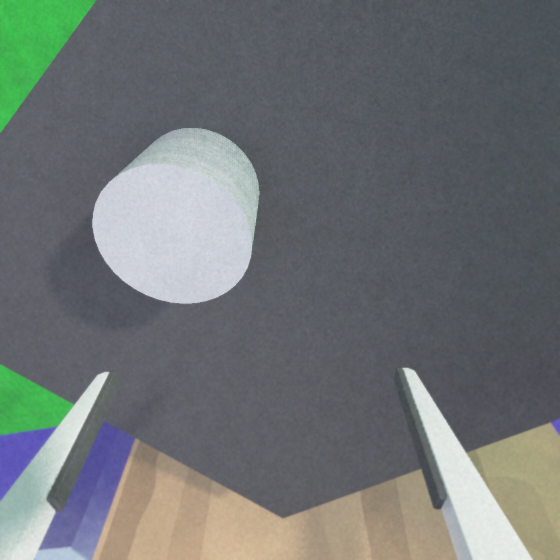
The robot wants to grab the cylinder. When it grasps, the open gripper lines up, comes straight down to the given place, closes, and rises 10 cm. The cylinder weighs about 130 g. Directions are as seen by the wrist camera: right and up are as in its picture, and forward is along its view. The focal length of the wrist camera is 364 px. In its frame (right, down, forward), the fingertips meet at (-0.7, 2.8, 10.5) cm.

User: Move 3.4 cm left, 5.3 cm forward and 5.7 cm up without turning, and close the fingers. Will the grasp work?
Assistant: Yes.

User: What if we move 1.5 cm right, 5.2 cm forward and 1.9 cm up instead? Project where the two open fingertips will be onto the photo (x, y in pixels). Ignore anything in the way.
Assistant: (206, 302) and (391, 298)

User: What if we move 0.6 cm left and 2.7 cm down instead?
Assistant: (97, 467) and (373, 465)
